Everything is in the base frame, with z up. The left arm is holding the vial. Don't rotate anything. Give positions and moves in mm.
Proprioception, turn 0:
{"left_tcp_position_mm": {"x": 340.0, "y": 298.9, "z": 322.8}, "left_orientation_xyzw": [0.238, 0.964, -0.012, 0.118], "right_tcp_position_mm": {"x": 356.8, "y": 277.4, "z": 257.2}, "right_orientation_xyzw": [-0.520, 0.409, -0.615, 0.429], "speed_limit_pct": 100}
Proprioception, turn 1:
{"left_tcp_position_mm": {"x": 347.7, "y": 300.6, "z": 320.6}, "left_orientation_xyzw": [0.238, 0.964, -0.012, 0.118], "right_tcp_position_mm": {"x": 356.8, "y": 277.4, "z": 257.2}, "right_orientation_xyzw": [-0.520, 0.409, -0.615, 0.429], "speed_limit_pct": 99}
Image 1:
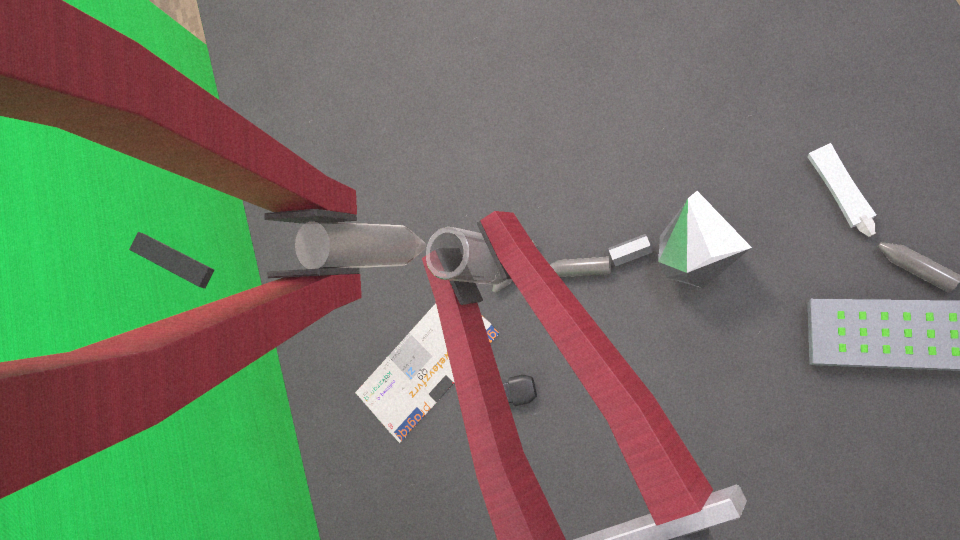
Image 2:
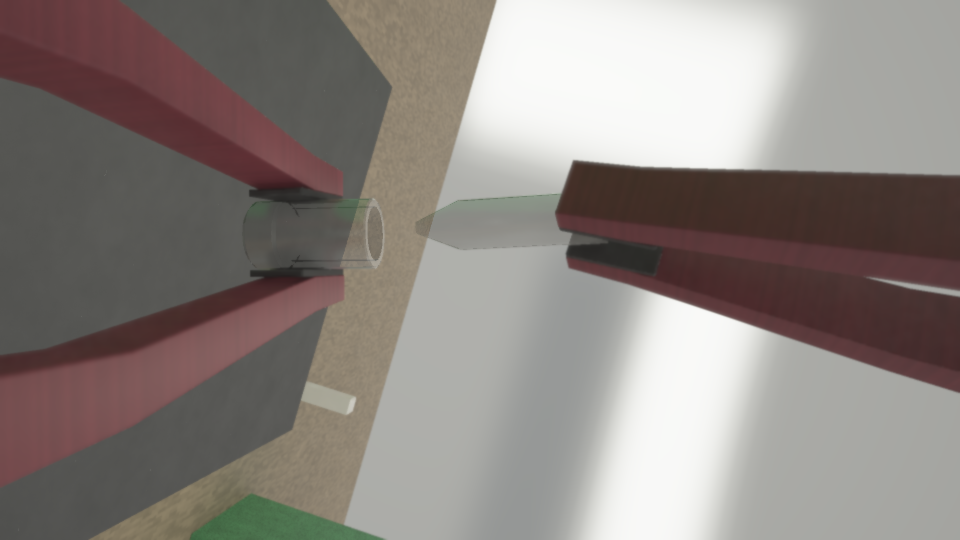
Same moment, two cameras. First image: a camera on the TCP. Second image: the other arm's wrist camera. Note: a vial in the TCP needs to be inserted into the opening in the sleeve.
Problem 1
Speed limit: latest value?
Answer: 99%
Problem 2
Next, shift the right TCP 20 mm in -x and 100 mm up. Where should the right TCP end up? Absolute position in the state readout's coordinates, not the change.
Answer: {"x": 336.8, "y": 277.4, "z": 357.2}
